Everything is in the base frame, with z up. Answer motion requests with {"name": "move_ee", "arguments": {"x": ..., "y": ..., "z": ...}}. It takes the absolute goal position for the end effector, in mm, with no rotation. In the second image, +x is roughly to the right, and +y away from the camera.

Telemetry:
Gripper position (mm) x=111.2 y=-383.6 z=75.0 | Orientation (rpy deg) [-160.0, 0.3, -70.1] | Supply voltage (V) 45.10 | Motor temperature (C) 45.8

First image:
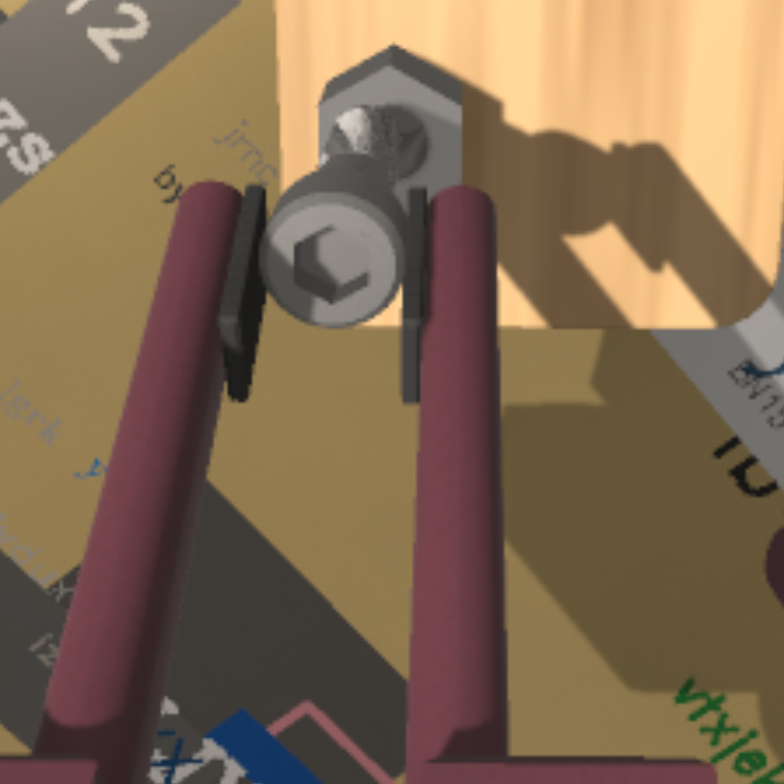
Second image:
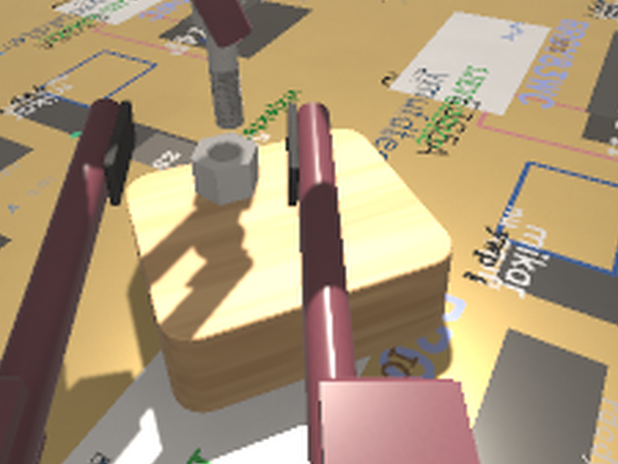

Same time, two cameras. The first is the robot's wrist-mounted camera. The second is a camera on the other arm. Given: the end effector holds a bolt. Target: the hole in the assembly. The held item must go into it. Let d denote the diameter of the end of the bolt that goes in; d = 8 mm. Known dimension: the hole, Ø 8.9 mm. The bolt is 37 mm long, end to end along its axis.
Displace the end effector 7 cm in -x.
{"name": "move_ee", "arguments": {"x": 41.2, "y": -383.6, "z": 75.0}}
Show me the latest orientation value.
[-160.0, 0.3, -70.1]
